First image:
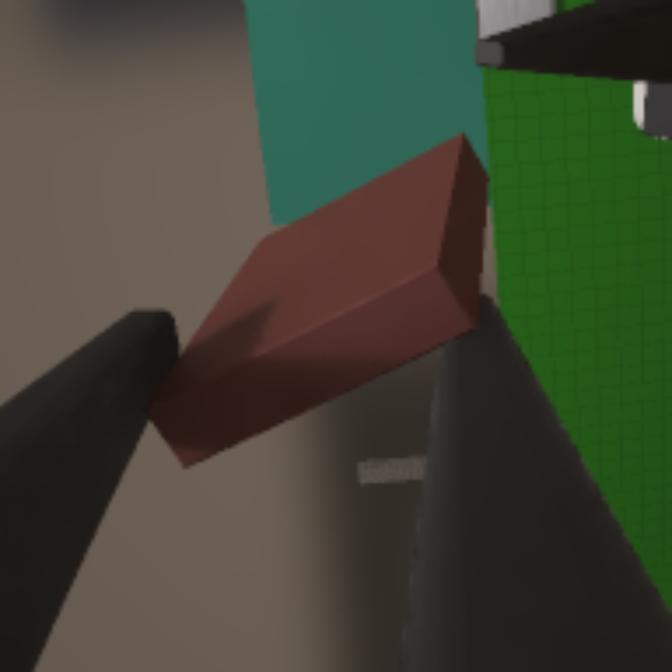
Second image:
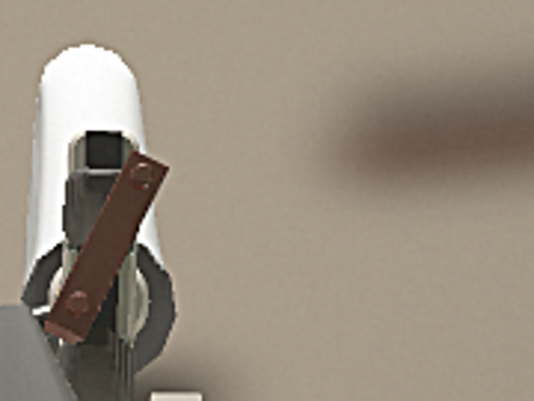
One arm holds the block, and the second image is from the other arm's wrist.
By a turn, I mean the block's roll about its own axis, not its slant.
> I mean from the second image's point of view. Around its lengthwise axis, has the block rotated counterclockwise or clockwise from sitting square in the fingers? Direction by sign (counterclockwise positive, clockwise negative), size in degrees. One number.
-24.4

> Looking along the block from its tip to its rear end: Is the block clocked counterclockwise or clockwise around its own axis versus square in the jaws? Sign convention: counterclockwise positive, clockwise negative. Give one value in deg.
-24.4

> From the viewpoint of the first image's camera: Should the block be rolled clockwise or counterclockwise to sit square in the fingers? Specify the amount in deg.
Clockwise, 24.4°

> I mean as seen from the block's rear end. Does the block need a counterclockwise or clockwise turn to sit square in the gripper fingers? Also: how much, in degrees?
Clockwise, 24.4°

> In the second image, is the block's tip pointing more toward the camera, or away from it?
Toward
